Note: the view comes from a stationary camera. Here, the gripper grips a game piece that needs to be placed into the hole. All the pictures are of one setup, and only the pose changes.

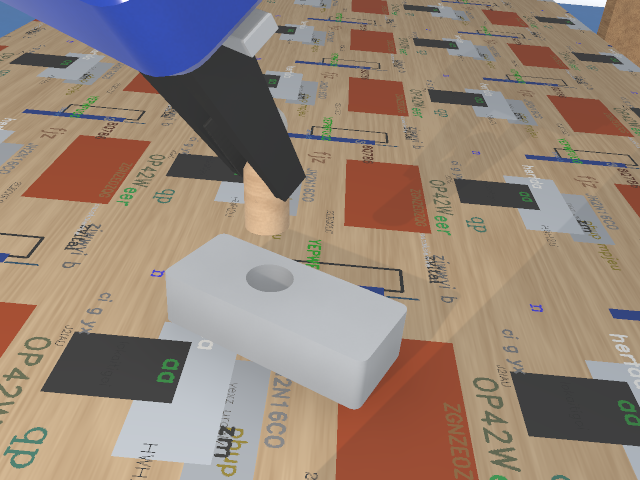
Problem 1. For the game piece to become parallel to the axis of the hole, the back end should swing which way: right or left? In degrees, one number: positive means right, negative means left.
2
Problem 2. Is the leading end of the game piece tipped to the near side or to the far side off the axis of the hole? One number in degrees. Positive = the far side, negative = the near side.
-2
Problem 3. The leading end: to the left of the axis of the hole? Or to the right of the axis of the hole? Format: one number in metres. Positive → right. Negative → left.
-0.002

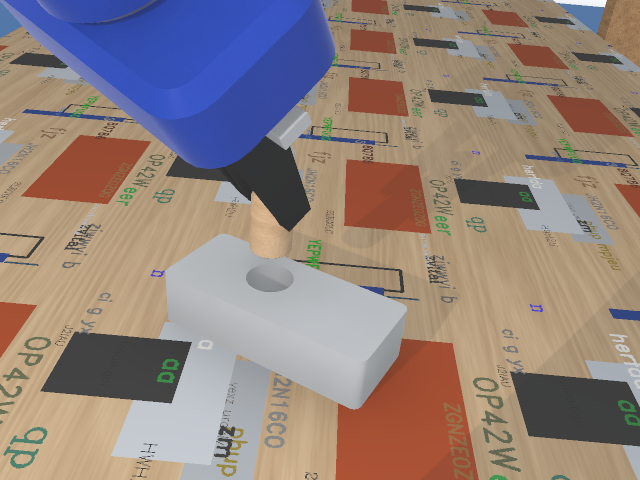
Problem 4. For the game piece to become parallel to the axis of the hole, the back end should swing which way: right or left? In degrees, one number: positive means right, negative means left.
0
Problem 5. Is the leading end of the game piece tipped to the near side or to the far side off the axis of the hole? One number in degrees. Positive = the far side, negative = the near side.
0

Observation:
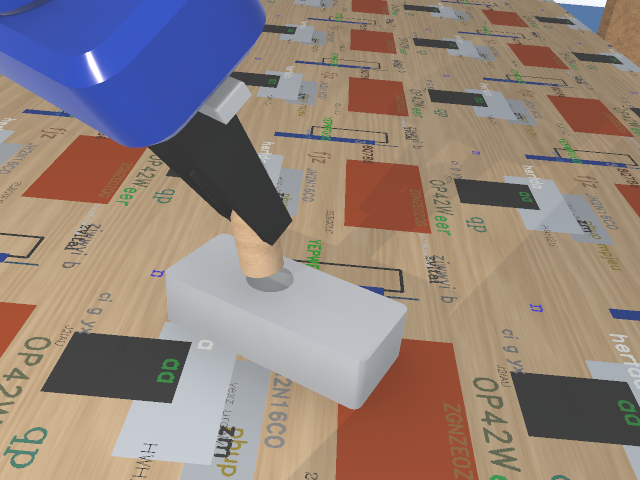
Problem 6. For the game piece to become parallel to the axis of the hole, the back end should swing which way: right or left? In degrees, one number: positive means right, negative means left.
10
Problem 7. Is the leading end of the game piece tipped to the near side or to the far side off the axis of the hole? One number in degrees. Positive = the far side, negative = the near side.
-1
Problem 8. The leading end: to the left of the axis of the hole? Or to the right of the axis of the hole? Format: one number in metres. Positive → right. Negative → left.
-0.004

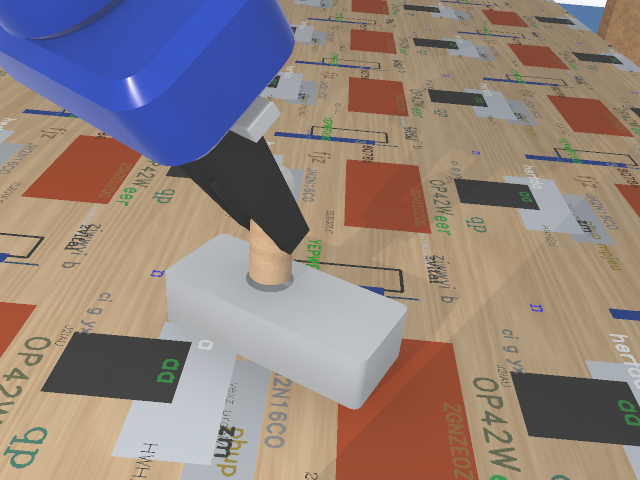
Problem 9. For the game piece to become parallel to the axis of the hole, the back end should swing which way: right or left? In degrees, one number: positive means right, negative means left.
0
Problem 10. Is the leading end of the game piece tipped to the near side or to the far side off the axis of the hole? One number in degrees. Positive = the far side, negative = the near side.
0
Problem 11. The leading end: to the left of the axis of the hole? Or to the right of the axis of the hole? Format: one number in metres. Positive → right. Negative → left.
0.000

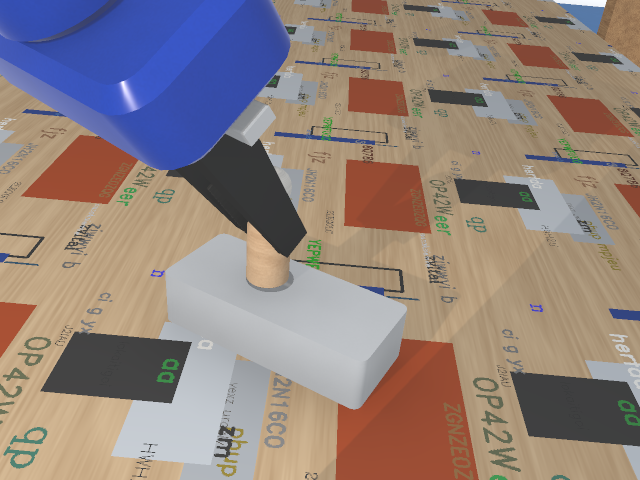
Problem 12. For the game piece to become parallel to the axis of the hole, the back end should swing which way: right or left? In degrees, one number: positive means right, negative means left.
0
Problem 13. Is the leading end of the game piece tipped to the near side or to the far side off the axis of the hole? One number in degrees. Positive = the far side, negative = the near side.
0
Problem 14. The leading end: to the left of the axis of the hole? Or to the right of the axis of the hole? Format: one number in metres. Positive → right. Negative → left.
-0.001

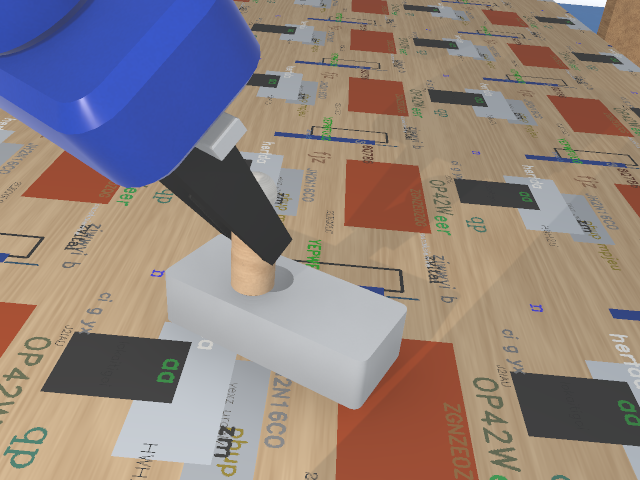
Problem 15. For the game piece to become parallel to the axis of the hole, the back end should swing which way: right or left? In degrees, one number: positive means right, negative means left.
-1
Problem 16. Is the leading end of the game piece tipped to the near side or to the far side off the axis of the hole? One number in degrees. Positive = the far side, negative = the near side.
0
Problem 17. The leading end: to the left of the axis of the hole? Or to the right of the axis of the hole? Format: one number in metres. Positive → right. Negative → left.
-0.008
